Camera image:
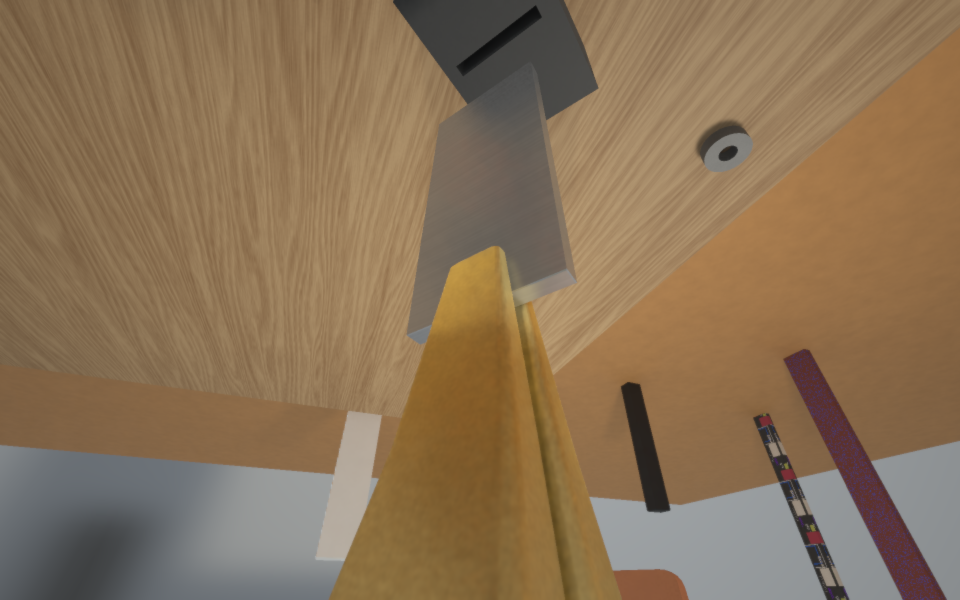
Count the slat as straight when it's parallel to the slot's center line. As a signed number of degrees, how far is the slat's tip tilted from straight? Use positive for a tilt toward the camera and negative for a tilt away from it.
-2.3°

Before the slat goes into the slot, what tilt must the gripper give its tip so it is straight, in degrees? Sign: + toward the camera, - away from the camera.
+2.3°

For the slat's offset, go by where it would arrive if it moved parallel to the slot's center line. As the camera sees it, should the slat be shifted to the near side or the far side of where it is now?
the near side

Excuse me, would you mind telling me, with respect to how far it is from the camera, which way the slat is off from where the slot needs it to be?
Too far from the camera

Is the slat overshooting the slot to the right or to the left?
left

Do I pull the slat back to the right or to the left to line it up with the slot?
right
